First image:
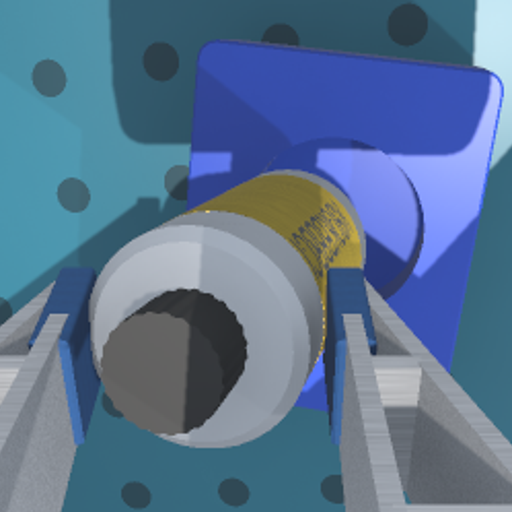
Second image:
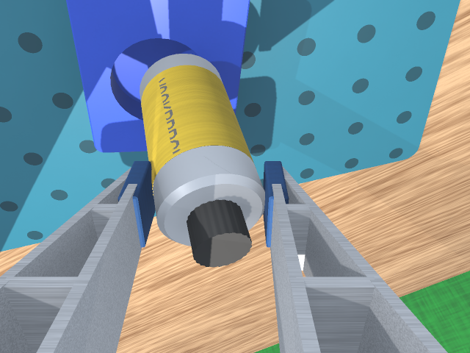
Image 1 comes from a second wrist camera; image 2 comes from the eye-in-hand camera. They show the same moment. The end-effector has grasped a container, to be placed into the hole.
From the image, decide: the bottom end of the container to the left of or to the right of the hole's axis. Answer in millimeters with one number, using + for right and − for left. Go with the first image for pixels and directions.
-8.5
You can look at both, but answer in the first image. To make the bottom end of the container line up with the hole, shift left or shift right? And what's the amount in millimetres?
Right, 8.5 mm
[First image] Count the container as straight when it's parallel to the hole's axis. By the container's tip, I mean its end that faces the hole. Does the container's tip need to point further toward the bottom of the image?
No
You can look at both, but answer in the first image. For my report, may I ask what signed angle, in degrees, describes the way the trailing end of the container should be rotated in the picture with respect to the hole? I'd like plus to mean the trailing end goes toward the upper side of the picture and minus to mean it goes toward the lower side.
-2°
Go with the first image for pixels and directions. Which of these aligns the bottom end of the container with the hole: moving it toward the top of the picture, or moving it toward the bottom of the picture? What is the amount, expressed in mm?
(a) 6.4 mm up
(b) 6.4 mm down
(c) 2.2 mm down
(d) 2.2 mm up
d
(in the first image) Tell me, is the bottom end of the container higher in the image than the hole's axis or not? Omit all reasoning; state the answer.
No
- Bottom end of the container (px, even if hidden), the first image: (291, 245)
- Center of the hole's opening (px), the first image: (332, 229)
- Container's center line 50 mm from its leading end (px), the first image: (229, 307)
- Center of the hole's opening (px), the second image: (160, 84)
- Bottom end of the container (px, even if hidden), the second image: (181, 88)
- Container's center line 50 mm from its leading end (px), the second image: (202, 172)
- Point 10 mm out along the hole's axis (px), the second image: (161, 97)
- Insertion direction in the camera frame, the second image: [-0.17, -0.70, 0.69]
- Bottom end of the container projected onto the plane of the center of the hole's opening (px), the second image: (179, 78)
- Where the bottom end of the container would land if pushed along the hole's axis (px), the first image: (296, 237)
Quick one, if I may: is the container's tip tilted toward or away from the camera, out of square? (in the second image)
Toward
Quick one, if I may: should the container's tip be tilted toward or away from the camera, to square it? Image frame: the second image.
Away
